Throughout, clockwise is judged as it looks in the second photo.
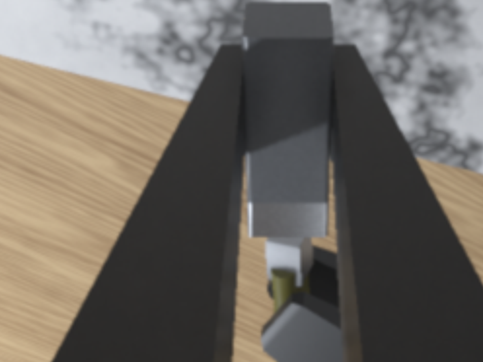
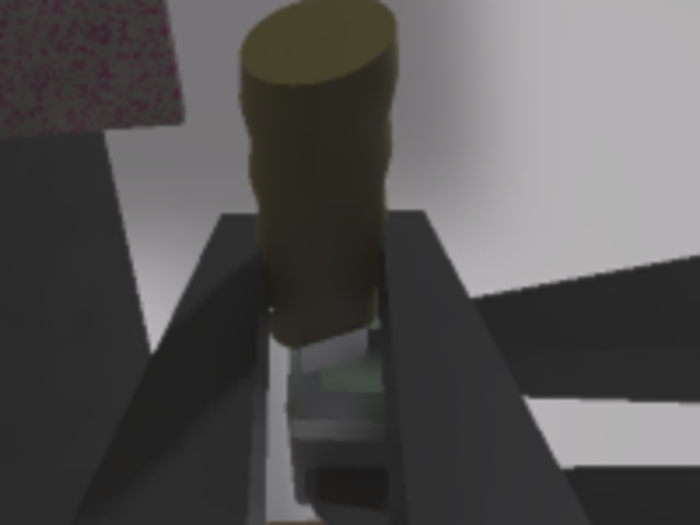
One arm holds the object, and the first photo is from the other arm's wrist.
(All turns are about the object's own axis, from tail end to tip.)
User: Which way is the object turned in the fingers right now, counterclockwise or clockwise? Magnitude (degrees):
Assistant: 17° counterclockwise
